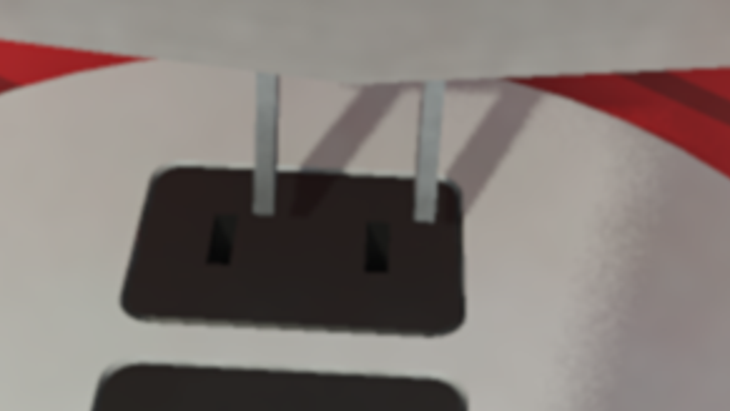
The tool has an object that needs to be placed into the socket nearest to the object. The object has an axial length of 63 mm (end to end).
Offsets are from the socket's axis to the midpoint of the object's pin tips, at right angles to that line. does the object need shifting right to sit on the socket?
no
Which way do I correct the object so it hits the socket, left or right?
left
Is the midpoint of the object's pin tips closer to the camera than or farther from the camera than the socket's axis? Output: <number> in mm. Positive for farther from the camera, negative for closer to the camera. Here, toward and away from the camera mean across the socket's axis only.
0
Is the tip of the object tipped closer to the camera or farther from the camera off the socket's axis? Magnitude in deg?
5° farther
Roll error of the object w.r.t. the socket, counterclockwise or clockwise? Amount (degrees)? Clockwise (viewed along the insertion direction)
1° counterclockwise
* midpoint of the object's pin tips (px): (345, 194)
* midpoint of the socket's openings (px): (299, 242)
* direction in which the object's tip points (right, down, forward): [-0.05, 0.87, 0.49]
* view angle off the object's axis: 49°
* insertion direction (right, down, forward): [-0.05, 0.91, 0.40]
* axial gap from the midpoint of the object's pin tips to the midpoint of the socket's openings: 5 mm
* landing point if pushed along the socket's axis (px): (342, 247)
